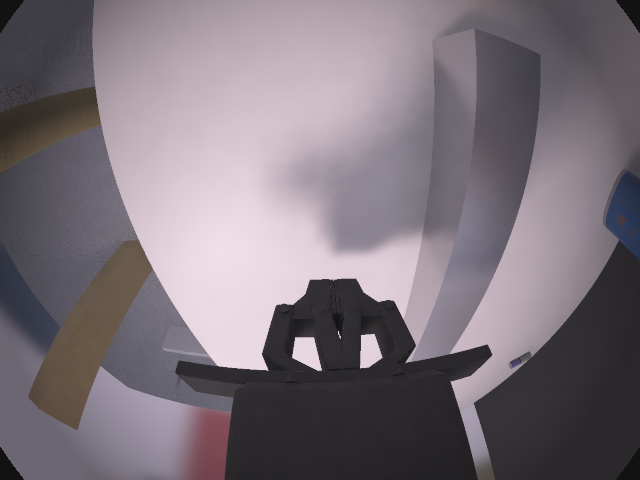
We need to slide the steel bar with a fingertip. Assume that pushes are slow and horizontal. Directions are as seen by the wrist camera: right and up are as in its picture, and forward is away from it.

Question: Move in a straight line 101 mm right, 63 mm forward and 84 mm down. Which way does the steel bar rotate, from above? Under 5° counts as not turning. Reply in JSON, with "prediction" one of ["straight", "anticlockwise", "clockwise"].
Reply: {"prediction": "anticlockwise"}
